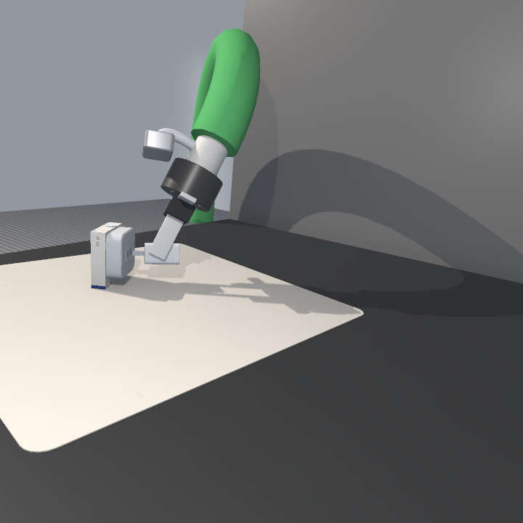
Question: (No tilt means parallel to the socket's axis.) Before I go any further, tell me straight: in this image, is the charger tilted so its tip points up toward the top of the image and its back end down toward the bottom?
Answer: No
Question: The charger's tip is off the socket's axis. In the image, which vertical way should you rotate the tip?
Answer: Up
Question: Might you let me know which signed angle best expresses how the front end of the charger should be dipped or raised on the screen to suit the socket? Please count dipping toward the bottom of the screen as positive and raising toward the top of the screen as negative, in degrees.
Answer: -4°
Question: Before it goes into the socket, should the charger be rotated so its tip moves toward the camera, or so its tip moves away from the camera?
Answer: It should be rotated so its tip moves away from the camera.
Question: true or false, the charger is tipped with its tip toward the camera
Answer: true
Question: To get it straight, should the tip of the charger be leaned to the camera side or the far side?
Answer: Lean it 15° to the far side.
